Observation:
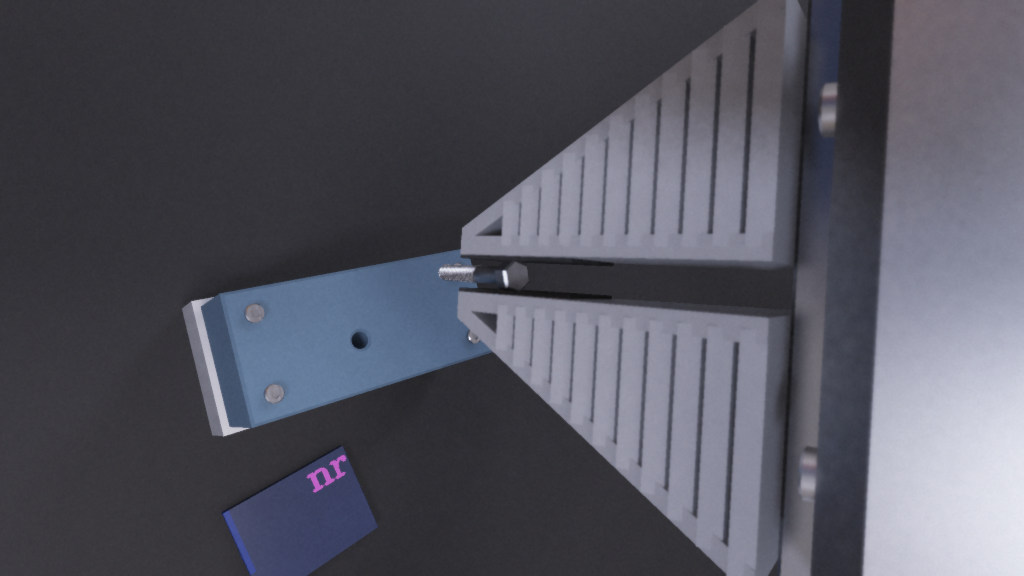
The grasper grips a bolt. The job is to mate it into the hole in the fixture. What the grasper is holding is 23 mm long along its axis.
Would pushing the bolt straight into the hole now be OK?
Not yet. Swing the bolt's tail end 11° toward the top of the picture and 4° further from the camera, pivoting on its tip. Move the bolt 8 mm toward the bottom of the picture and 4 mm nearer to the camera. Then slide it straight in.
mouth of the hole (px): x=360, y=340
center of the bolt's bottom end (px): x=445, y=272
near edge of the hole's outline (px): x=352, y=342
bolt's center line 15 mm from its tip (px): x=488, y=274
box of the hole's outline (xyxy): [352, 331, 369, 348]
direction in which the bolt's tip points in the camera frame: [-0.57, -0.03, 0.82]
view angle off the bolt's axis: 29°
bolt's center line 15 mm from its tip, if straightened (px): x=489, y=256
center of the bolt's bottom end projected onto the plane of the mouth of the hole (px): x=366, y=300
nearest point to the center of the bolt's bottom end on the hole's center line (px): x=440, y=320
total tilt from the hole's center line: 12°
